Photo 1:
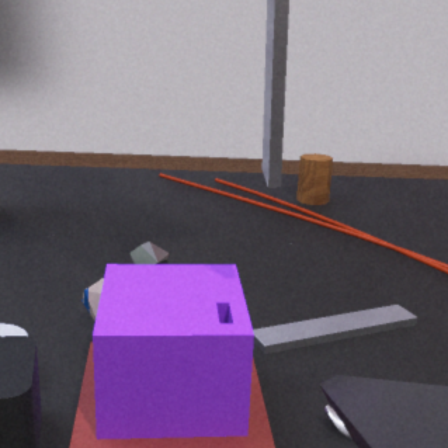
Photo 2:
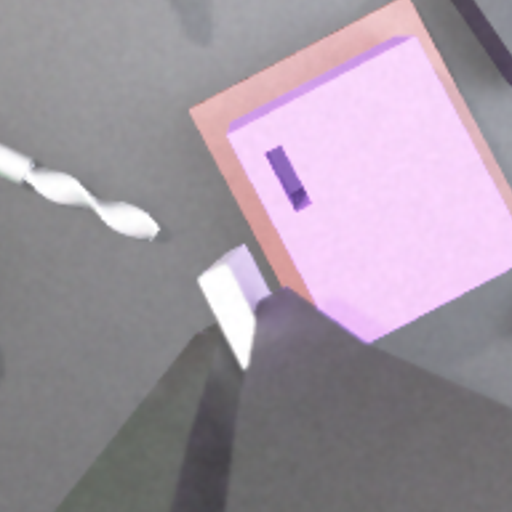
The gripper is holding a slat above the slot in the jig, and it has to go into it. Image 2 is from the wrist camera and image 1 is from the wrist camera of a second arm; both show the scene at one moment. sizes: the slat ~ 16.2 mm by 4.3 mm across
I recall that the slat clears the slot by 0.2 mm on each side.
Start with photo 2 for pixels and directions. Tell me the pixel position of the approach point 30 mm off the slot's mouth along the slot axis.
(292, 195)

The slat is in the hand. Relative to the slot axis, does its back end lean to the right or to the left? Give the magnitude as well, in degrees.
1.3° left

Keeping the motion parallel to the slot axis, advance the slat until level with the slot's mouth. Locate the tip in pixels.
(253, 242)

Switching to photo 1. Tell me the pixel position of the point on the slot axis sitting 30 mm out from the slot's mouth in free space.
(228, 232)

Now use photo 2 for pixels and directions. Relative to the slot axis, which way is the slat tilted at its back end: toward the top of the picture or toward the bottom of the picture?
up

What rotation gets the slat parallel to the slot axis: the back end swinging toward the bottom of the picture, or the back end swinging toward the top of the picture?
down

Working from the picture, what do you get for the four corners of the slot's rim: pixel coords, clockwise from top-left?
(264, 153), (281, 144), (312, 203), (295, 213)

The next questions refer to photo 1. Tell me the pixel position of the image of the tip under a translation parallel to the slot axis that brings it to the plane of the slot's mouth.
(263, 300)

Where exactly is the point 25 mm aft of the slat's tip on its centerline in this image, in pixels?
(273, 107)

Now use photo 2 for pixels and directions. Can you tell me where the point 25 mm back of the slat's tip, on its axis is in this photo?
(250, 292)

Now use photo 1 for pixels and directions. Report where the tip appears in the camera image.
(271, 178)

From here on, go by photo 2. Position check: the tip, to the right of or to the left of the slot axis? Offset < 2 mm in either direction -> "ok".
left

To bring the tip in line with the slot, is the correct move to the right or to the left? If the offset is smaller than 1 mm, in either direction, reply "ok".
right

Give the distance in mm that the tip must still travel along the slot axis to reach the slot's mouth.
46.0 mm

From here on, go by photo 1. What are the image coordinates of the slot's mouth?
(224, 312)

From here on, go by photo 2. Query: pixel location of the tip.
(253, 283)

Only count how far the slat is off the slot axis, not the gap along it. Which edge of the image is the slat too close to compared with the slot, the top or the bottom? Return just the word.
bottom

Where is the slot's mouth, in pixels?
(288, 178)

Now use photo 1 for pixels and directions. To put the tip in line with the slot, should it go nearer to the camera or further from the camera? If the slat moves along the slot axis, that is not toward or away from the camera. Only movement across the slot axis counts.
nearer

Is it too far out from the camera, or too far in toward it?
Too far out from the camera, 11.9 mm.
